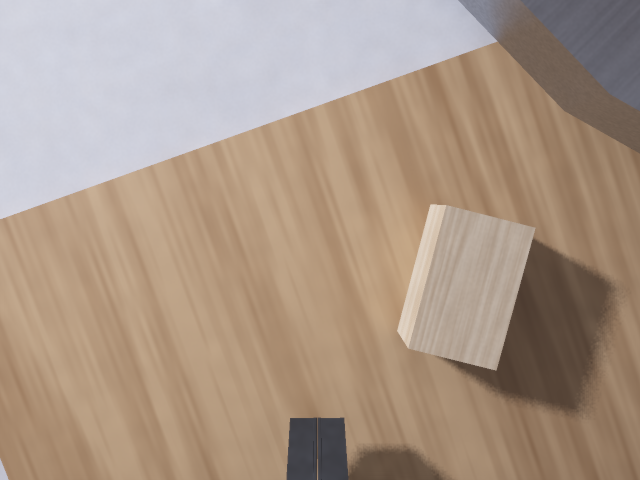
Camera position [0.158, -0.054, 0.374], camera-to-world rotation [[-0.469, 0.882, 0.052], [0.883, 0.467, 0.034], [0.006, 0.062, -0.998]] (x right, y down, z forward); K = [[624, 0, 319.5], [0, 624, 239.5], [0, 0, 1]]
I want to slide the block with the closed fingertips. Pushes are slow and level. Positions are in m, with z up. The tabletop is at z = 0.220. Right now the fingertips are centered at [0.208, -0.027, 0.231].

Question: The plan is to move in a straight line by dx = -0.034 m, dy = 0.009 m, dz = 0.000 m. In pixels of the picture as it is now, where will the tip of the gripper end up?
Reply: [419, 331]

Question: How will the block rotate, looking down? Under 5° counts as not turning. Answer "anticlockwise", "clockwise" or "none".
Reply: none

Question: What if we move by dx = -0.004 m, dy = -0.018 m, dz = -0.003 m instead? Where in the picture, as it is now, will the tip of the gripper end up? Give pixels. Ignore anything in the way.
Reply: [259, 388]
